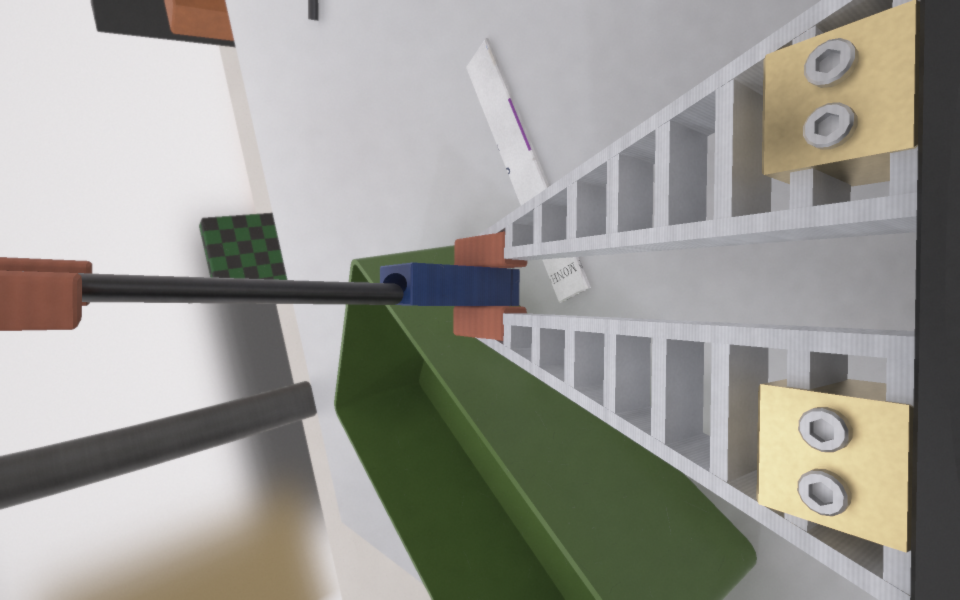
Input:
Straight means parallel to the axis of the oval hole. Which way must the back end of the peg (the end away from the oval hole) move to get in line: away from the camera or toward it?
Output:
Toward it

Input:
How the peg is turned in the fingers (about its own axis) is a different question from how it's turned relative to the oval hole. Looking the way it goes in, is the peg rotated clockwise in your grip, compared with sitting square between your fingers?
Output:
No

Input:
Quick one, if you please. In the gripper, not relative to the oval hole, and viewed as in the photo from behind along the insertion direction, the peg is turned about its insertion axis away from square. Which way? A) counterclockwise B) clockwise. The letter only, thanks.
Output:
A

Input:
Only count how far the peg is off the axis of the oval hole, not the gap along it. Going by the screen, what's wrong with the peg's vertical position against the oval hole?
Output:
It's low

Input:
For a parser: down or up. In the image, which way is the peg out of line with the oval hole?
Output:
down
